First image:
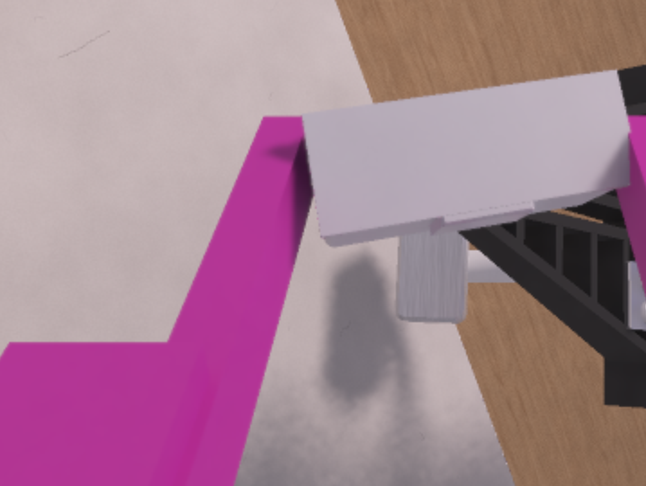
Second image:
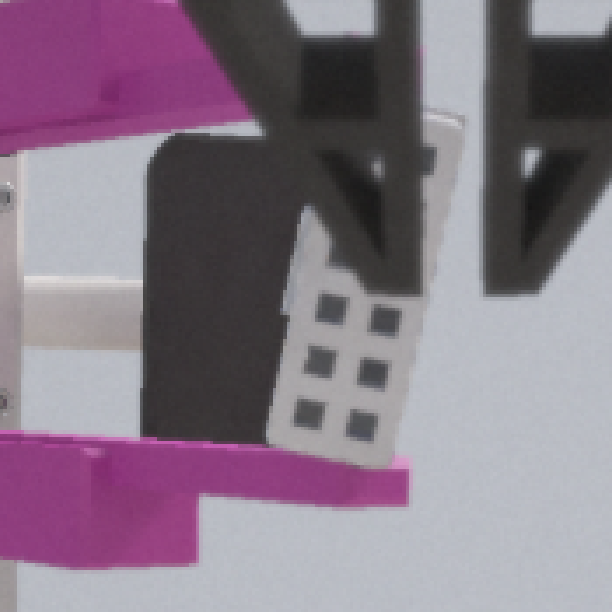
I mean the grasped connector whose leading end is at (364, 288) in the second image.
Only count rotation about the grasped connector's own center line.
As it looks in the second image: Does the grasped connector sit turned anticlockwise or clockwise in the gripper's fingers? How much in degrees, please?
11° clockwise

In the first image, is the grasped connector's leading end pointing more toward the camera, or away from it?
Away

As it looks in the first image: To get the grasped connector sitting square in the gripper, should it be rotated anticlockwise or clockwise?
Clockwise

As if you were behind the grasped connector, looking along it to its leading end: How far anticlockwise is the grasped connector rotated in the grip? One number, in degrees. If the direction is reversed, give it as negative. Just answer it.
11
